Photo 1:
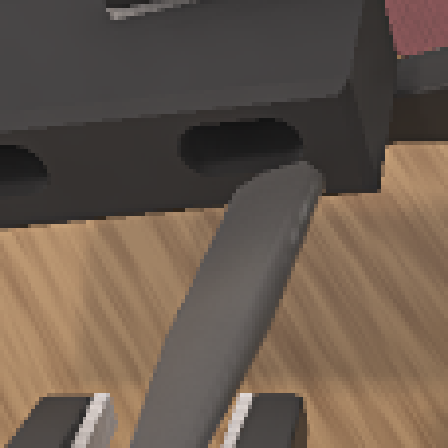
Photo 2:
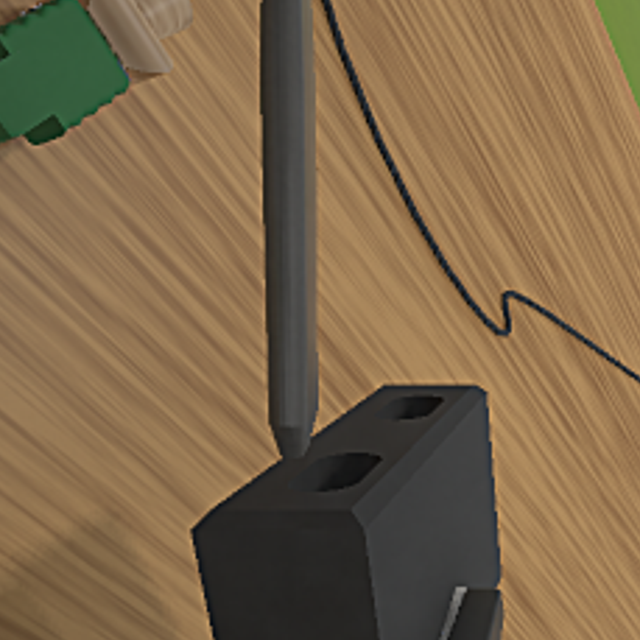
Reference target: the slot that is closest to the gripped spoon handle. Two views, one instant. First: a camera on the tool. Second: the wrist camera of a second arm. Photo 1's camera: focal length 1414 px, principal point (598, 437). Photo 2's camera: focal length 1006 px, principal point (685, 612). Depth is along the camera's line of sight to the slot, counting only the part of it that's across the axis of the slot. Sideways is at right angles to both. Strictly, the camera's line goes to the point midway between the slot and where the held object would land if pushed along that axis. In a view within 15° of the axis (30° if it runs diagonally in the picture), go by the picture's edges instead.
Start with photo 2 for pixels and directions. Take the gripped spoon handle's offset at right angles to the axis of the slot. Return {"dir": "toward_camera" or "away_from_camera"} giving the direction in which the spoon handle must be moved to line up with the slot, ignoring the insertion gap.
{"dir": "away_from_camera"}

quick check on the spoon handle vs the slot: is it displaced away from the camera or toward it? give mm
toward the camera, 5 mm

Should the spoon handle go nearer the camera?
No

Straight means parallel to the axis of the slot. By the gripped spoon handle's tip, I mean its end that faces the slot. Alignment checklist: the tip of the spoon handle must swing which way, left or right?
right

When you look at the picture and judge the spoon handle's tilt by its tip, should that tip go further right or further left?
The tip should go further right.

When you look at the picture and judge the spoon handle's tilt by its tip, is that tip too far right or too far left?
The tip is too far left.

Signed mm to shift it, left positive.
-4 mm

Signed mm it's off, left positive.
4 mm
